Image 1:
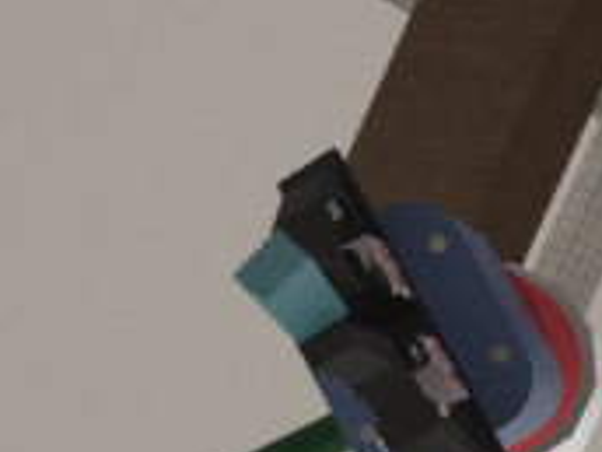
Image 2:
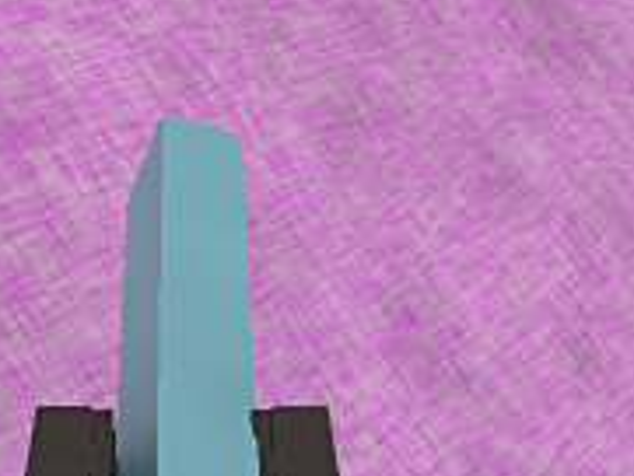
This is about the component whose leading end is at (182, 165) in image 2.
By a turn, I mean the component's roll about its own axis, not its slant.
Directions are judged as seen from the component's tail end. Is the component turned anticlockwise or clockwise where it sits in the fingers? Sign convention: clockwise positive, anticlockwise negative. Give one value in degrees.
18.5
